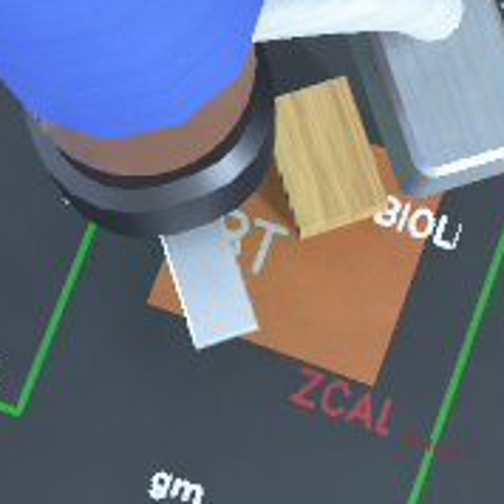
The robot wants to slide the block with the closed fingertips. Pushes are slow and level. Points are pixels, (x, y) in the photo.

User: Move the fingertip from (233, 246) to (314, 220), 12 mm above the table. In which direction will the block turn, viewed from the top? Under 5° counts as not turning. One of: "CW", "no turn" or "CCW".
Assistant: CCW

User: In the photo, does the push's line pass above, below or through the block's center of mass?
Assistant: Below it

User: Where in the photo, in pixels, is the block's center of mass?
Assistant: (322, 158)

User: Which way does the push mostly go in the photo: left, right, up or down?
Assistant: right
